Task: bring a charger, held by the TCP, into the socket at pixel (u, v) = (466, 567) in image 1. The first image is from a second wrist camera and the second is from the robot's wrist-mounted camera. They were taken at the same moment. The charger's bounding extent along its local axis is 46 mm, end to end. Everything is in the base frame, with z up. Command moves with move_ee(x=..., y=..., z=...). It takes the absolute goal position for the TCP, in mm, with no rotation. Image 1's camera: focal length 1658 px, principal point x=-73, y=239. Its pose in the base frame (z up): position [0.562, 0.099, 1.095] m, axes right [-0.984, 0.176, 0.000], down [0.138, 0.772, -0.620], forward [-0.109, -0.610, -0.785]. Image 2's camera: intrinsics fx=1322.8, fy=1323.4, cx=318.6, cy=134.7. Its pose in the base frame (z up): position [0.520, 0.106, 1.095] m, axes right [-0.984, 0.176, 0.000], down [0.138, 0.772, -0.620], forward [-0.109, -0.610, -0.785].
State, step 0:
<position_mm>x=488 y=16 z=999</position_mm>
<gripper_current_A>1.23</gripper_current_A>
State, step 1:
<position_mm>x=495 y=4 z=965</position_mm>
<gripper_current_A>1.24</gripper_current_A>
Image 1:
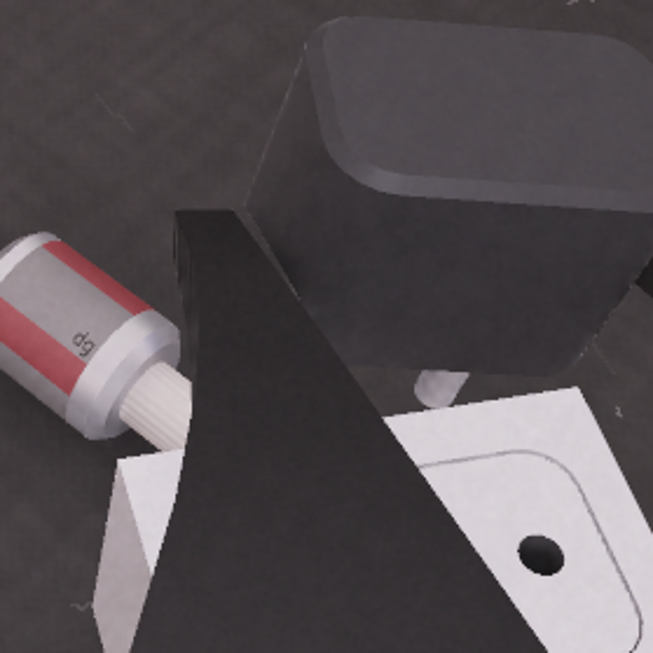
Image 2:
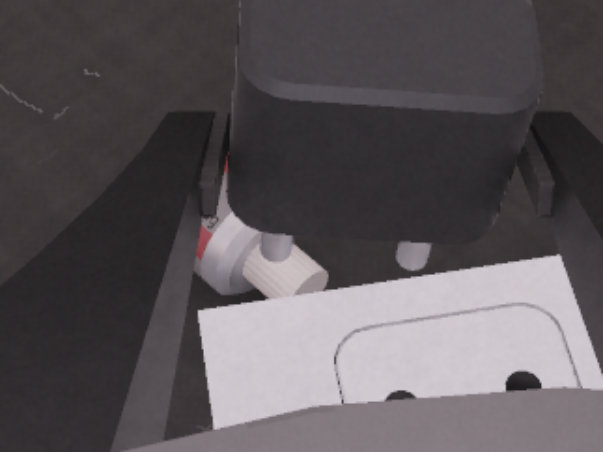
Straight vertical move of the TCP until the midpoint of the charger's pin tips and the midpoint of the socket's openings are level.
move_ee(x=495, y=4, z=938)
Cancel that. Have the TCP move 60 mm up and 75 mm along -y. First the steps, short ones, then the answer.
Now at x=495 y=4 z=965
Move by x=0 y=-75 z=60
x: 495 + 0 = 495
y: 4 - 75 = -71
z: 965 + 60 = 1025
=> move_ee(x=495, y=-71, z=1025)
